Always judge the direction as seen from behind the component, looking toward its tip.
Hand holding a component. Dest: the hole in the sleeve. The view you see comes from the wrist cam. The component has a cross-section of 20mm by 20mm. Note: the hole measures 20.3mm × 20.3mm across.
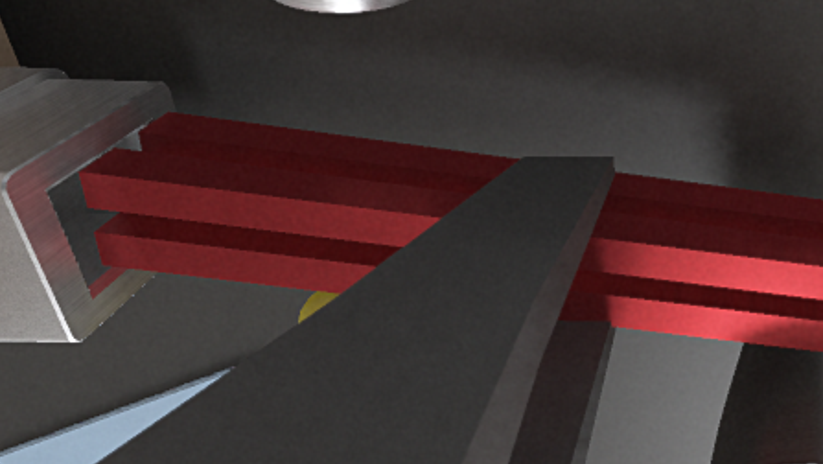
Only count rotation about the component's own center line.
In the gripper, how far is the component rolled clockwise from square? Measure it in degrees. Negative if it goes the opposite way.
-11

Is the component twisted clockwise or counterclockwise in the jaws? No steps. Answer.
counterclockwise
